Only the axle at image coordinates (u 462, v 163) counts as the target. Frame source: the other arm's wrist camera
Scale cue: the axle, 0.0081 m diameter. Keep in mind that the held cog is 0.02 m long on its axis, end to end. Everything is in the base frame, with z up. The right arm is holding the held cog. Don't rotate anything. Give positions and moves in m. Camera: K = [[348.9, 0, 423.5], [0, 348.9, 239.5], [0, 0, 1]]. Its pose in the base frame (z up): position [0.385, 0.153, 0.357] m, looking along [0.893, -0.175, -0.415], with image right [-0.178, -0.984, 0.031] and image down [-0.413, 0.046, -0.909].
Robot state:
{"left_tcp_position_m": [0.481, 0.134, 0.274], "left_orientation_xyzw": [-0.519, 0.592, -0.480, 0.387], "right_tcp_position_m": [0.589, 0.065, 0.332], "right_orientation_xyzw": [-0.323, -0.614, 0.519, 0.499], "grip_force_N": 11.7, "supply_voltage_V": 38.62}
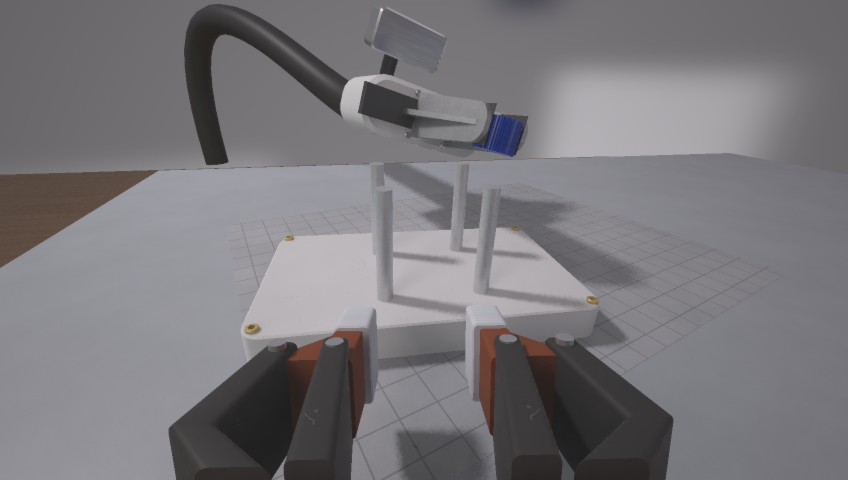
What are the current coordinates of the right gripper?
[0.589, 0.065, 0.332]
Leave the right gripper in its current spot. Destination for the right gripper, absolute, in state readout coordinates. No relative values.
[0.589, 0.065, 0.332]
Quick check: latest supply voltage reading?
38.62 V
